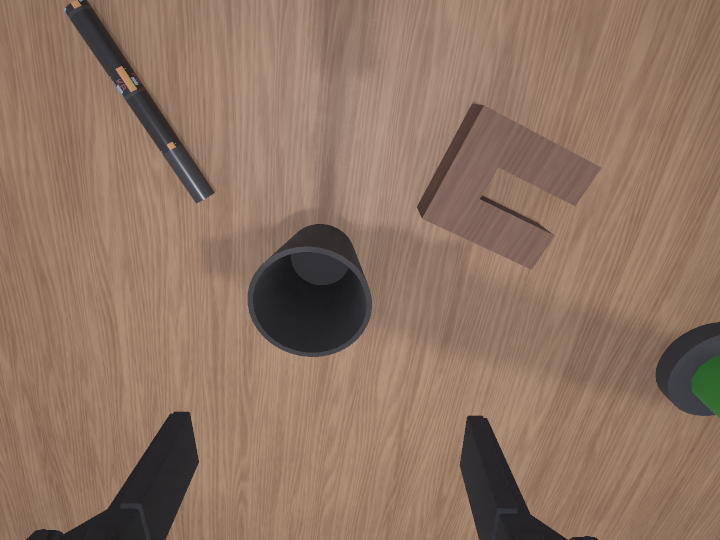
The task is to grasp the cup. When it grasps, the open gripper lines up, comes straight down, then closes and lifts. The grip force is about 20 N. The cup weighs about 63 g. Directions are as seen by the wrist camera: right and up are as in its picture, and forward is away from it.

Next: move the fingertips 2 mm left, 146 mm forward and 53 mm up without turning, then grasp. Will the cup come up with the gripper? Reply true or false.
false

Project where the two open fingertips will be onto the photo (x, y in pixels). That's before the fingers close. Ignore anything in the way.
(270, 285) and (411, 287)
